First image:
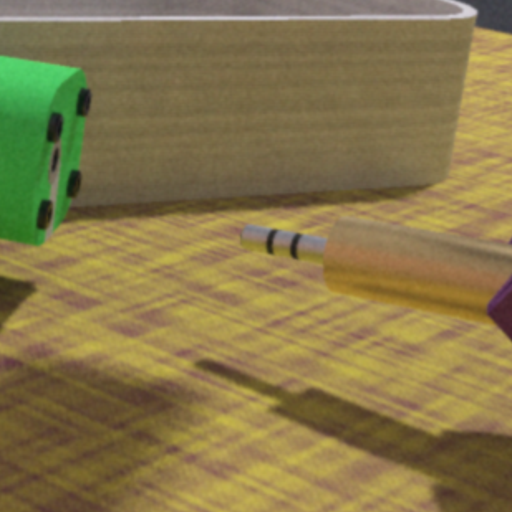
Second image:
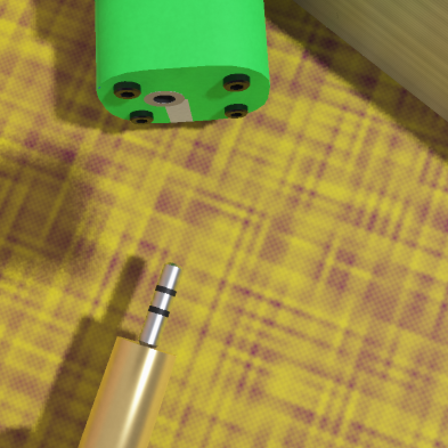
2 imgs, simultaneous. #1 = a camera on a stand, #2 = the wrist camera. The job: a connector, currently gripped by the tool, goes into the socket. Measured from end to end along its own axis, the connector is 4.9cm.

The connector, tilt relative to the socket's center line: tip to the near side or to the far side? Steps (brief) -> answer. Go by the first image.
If it were straight, the connector would be seen about 85° from end-on
It's seen about 63° from end-on
Its back end leans 85 - 63 = 22° to the near side, so its tip points to the far side
Answer: far side
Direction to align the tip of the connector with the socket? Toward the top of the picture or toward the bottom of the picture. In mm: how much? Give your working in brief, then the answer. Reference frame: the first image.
Tip at x=244, y=236, socket at x=54, y=160
Gap along the axis ≈ 27.3 mm
Pushed straight in, it lands at x=50, y=200
Its miss has a component of 39.7 px toward the bottom of the picture
Scale that way ≈ 7.12 px/mm
Offset = 39.7 / 7.12 = 5.6 mm
Answer: 5.6 mm up
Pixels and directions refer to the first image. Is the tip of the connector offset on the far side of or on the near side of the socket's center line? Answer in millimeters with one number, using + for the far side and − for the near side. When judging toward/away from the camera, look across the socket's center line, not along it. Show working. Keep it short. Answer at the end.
The first image: tip at x=244, y=236, socket at x=54, y=160
The second image: tip at x=174, y=264, socket at x=164, y=99
Let g be the gap along the axis, d the offset away from the first image's camera, and s the offset downward in the first image
s ≈ 5.6 mm
In the first image it looks 27.0 mm out along the axis: 0.98 g + 0.21 d = 27.0
In the second image it looks 0.6 mm across the axis (right is positive): 0.99 d - 0.17 s = 0.6
Solving: g = 27.2 mm, d = 1.6 mm
Answer: 1.6
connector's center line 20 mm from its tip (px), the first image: x=383, y=262
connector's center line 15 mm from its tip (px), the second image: x=145, y=352
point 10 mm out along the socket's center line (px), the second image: x=166, y=156
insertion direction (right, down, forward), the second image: [-0.06, -0.98, 0.17]
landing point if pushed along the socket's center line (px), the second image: x=168, y=111
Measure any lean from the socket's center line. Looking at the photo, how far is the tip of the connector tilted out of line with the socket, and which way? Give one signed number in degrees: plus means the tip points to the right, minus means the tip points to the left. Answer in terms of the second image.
21°
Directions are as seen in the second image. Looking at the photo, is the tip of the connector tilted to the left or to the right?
To the right.
